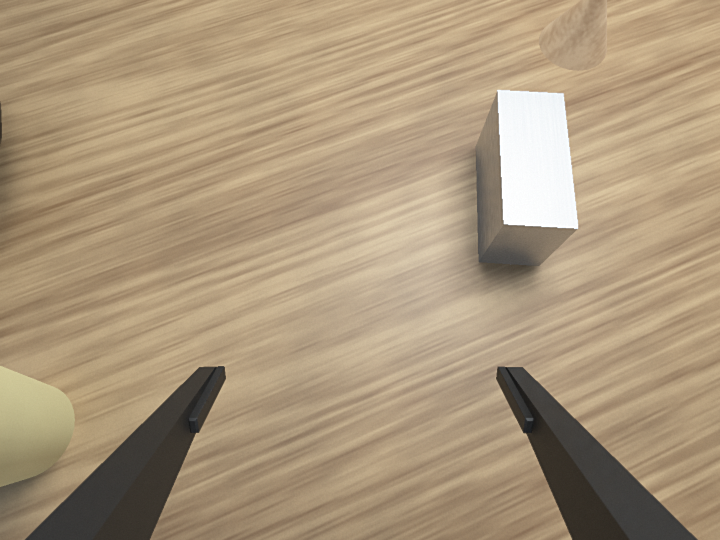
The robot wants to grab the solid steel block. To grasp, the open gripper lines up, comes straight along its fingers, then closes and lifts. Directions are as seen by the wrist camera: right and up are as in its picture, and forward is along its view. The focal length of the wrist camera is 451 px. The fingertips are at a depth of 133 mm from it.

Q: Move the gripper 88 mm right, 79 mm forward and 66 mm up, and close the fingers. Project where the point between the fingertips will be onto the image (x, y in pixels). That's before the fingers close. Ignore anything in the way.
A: (547, 193)

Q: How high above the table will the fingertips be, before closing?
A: 56 mm

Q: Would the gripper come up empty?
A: Yes

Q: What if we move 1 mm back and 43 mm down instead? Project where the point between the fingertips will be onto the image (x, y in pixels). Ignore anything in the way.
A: (360, 517)

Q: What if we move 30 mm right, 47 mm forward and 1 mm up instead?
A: (436, 341)

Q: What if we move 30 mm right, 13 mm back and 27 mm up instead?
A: (474, 283)
